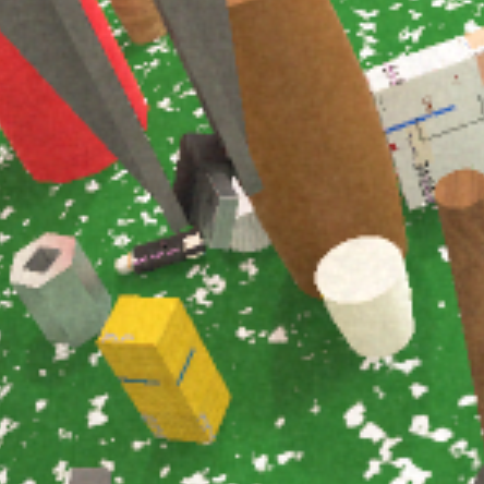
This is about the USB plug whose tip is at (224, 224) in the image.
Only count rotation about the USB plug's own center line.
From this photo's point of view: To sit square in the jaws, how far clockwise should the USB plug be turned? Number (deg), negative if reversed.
-32
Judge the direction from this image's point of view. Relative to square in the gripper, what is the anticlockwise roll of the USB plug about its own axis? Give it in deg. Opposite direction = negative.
-32
